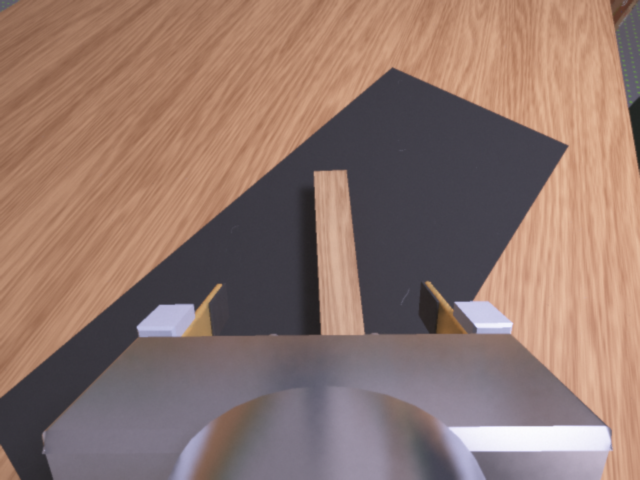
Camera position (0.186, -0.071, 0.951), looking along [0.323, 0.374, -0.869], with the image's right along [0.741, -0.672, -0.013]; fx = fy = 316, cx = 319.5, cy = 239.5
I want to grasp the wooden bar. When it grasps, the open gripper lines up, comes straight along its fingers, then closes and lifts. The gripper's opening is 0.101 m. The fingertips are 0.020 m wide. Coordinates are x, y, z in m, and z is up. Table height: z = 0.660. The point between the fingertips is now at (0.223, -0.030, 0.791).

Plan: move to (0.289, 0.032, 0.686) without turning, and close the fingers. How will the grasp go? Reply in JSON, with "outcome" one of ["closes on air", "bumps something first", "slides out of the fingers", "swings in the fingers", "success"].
{"outcome": "success"}
